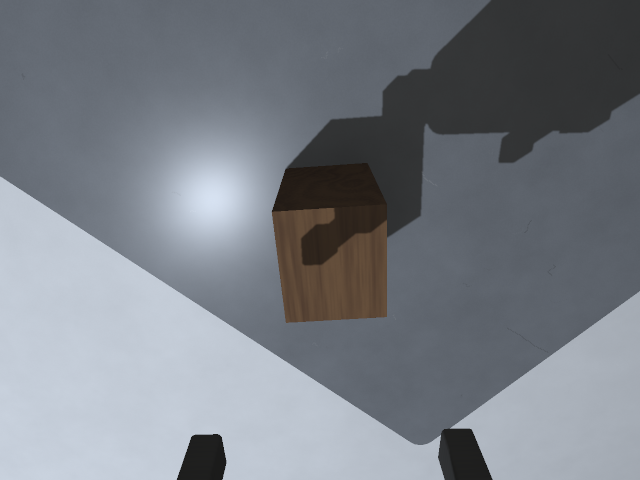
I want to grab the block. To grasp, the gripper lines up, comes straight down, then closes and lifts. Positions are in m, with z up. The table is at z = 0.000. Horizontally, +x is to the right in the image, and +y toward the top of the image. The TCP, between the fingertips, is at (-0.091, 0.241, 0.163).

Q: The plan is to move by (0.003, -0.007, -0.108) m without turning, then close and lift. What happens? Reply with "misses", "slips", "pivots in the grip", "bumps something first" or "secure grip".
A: secure grip

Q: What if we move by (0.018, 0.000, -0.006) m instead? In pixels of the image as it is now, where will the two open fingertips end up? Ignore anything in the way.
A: (284, 432) and (490, 427)

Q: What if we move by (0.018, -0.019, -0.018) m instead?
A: (287, 440) and (467, 436)

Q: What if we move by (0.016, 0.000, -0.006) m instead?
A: (276, 432) and (482, 427)

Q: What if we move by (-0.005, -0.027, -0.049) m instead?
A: (242, 393) and (390, 389)

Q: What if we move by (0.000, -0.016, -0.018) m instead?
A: (239, 434) and (420, 430)

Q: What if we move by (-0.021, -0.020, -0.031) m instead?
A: (194, 414) and (359, 410)

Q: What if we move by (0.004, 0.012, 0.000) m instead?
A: (234, 422) and (458, 416)

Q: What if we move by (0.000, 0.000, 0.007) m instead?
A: (219, 469) and (445, 464)
